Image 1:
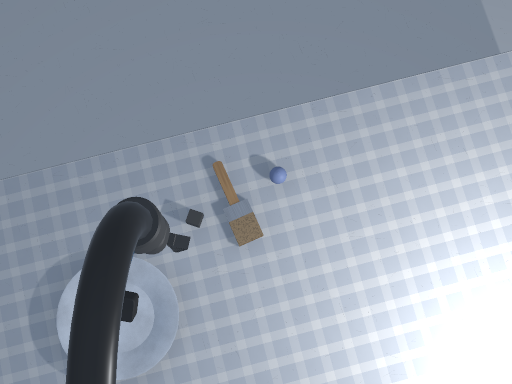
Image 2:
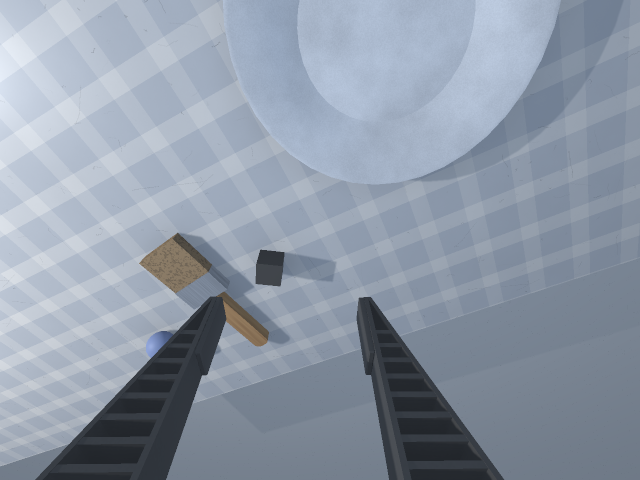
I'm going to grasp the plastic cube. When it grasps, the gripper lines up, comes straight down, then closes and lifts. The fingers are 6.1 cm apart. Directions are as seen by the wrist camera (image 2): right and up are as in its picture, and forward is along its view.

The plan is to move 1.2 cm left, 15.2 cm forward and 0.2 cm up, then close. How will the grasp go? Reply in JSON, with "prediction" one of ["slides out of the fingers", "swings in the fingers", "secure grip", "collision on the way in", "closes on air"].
{"prediction": "collision on the way in"}

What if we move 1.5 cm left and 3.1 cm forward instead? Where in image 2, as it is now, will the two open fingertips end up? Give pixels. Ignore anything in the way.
[216, 295] and [324, 295]

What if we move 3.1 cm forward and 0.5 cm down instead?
[242, 304] and [350, 304]
